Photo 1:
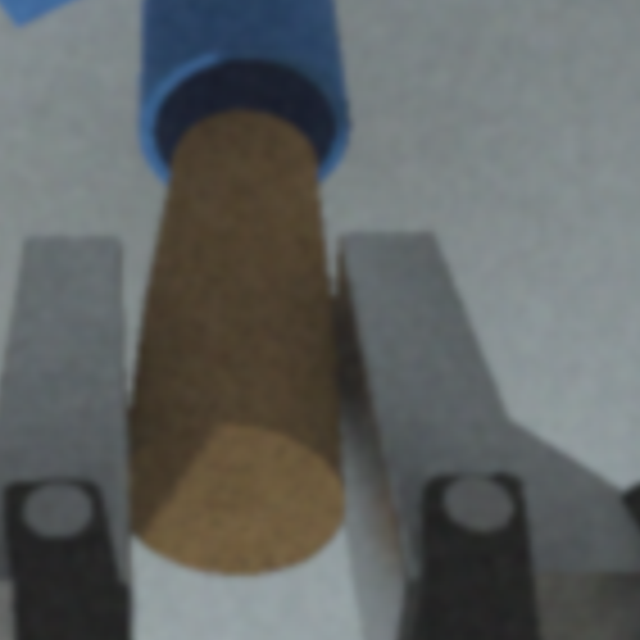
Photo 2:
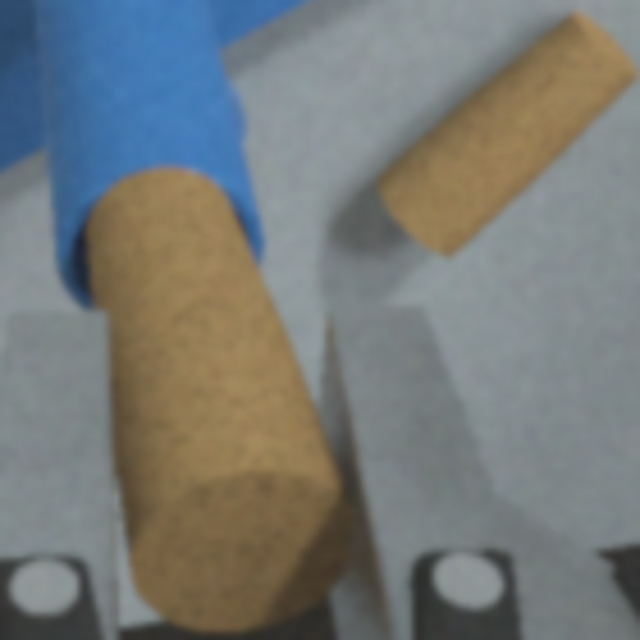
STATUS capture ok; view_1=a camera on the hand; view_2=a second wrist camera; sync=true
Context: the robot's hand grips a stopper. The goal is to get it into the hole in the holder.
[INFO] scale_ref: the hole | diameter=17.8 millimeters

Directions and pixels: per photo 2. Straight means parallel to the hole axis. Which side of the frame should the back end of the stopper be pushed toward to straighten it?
Left
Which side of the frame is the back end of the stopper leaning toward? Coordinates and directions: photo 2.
Right
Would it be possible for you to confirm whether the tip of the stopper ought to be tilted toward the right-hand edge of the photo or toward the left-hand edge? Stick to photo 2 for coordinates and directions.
It ought to be tilted toward the right-hand edge.
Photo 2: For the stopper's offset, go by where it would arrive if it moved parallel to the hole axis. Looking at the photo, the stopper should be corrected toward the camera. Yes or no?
No
